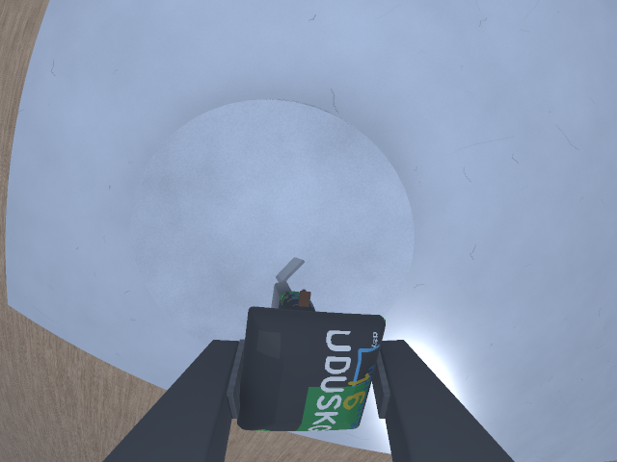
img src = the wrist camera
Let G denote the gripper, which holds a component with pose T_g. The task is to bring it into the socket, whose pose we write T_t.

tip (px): (277, 299)
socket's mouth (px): (288, 270)
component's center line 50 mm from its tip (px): (301, 356)
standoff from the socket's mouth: 23 mm
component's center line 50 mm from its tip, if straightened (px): (265, 388)
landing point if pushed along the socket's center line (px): (281, 272)

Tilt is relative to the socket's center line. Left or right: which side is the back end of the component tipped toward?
Right

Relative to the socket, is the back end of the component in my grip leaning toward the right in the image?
Yes

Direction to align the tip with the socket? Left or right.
right

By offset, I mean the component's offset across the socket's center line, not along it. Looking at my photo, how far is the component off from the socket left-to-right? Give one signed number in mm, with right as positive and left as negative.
-3 mm

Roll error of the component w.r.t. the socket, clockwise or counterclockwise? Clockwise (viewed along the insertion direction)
counterclockwise

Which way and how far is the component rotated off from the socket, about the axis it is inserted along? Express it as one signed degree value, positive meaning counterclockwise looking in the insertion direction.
+30°

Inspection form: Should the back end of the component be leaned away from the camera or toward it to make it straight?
The back end should be leaned 15° away from the camera.

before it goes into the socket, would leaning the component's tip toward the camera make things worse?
no

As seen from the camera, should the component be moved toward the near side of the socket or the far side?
near

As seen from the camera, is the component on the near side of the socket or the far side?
far
